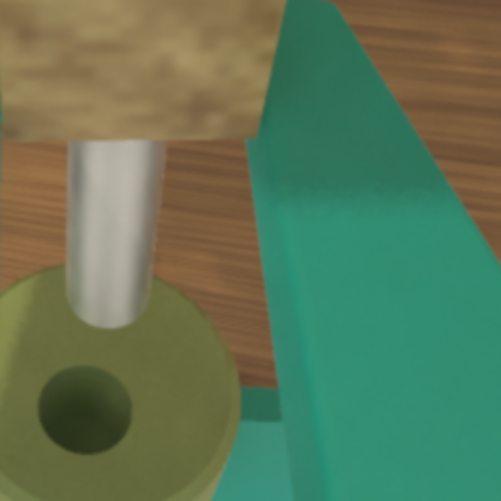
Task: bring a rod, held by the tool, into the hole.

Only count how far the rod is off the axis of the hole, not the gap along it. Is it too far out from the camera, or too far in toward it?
Too far out from the camera, 3 mm.
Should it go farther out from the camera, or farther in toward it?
Farther in toward the camera, 3 mm.
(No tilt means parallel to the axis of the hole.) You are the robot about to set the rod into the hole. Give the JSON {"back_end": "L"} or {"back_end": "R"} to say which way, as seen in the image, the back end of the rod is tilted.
{"back_end": "L"}
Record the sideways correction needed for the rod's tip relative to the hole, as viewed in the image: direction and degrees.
Left, 2°
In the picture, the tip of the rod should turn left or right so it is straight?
left
